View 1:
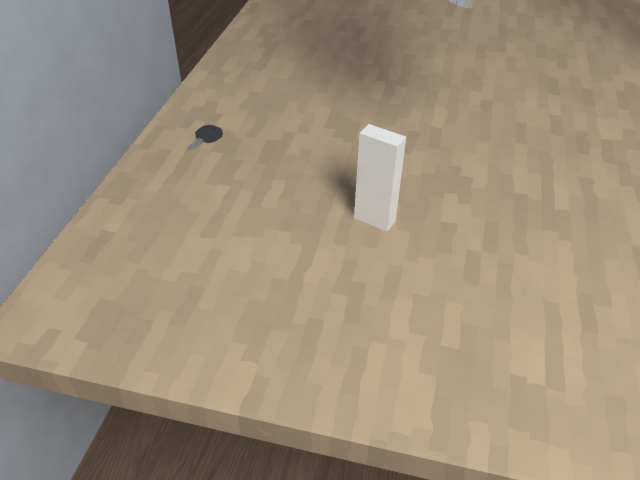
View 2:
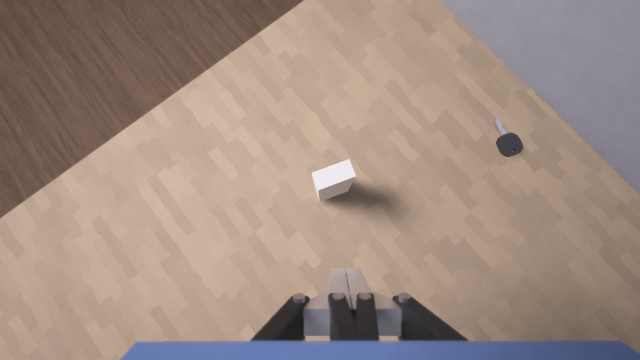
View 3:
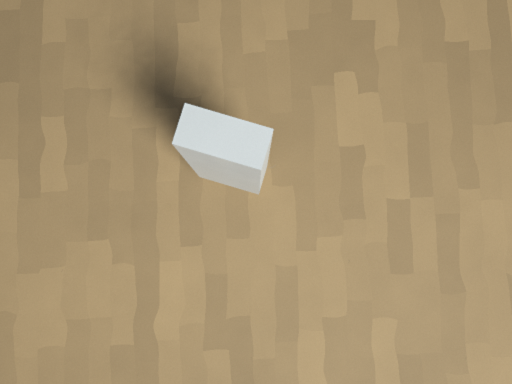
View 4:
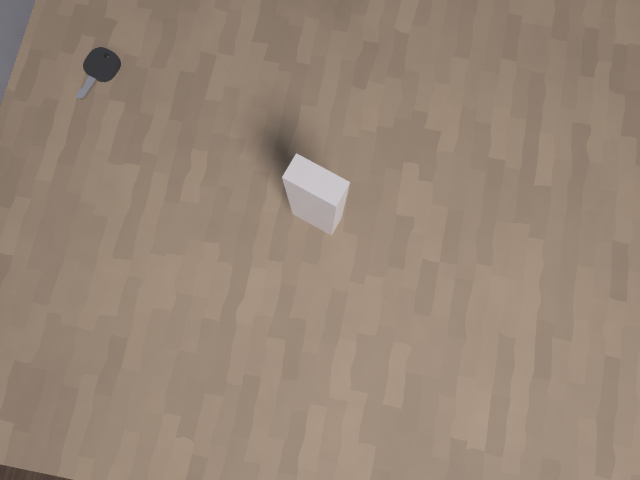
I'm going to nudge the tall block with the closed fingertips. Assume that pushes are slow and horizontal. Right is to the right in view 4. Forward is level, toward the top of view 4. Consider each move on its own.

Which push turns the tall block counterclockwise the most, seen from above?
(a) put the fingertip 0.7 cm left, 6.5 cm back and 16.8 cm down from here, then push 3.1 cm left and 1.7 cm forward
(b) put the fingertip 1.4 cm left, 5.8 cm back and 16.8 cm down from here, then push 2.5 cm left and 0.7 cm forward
(a)
